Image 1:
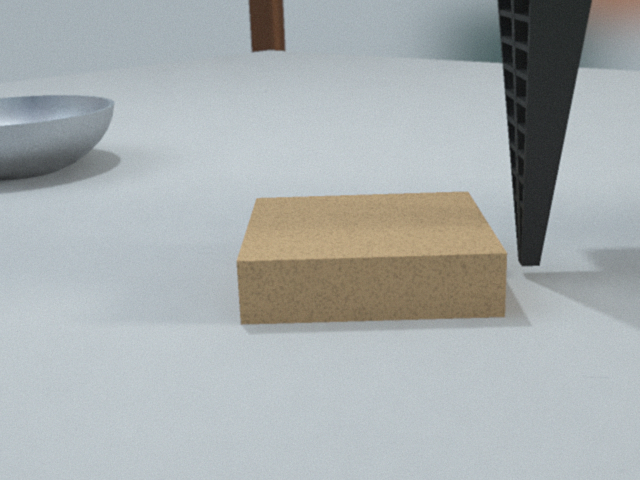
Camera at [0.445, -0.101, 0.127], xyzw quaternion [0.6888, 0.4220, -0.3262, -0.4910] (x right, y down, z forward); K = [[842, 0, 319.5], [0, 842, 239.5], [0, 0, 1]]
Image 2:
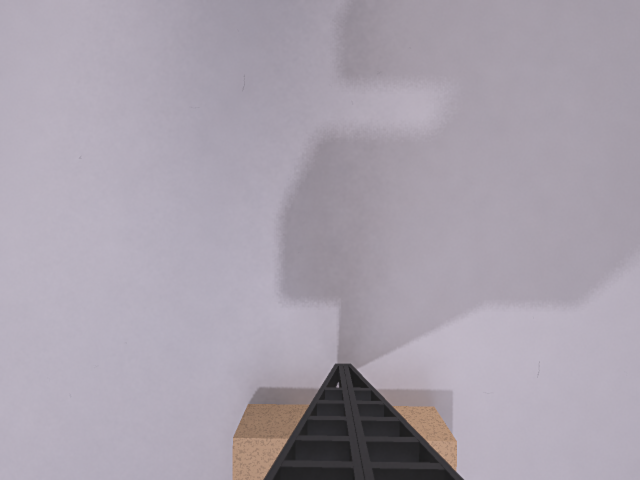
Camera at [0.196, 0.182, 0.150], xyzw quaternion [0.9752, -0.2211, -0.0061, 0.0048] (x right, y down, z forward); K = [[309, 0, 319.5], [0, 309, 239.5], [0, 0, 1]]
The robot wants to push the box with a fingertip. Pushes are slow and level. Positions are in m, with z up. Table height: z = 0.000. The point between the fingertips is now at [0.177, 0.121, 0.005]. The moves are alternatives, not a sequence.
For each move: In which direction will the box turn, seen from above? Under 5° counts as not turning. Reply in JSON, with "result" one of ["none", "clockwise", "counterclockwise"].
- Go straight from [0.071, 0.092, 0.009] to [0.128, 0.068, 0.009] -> {"result": "none"}
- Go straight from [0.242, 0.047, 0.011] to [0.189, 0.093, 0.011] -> {"result": "counterclockwise"}
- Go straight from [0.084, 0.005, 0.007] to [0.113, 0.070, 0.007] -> {"result": "clockwise"}
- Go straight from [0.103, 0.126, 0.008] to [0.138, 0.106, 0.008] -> {"result": "clockwise"}
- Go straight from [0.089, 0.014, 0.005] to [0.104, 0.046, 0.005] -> {"result": "clockwise"}
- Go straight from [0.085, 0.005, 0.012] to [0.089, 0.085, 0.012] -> {"result": "clockwise"}
